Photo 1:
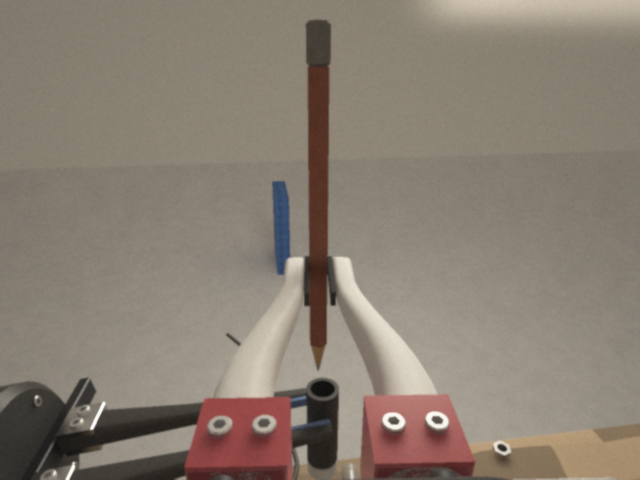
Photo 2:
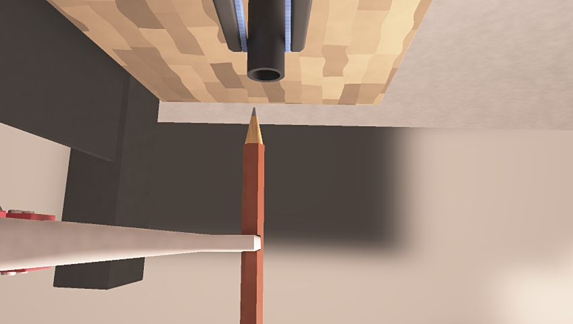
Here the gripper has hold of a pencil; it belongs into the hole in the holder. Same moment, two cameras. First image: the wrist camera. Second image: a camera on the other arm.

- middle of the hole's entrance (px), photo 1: (322, 388)
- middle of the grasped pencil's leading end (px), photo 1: (318, 370)
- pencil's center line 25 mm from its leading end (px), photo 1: (318, 318)
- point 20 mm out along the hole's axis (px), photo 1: (322, 350)
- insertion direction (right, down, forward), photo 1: [0.00, 0.92, 0.40]
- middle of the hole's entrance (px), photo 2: (265, 75)
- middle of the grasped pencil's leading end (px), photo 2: (254, 107)
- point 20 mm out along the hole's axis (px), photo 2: (265, 127)
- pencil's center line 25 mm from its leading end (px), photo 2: (253, 176)
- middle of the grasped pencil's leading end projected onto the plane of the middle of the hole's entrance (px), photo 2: (254, 73)
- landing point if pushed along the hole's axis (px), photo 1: (318, 395)

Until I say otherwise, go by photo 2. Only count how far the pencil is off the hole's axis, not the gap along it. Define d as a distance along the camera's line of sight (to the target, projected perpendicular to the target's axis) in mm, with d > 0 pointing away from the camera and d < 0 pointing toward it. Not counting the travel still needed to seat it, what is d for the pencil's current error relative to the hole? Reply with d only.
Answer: -2.0

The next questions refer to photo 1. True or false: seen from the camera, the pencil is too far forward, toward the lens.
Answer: True

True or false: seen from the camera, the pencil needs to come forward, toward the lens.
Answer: False
